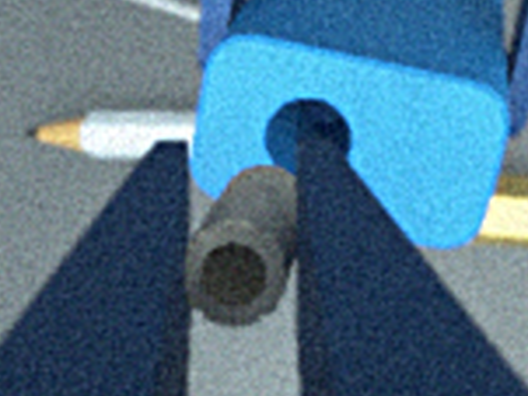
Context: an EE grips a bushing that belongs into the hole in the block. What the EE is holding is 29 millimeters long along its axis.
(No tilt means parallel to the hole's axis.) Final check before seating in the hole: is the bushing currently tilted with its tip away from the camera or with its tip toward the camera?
It is tilted with its tip 9° away from the camera.

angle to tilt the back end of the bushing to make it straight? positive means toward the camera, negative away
-9°
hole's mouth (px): (307, 140)
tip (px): (263, 208)
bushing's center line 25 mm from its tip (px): (238, 264)
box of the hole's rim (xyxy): [264, 98, 351, 182]
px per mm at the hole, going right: 9.9
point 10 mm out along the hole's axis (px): (297, 168)
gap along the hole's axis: 23.4 mm
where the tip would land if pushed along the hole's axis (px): (291, 136)
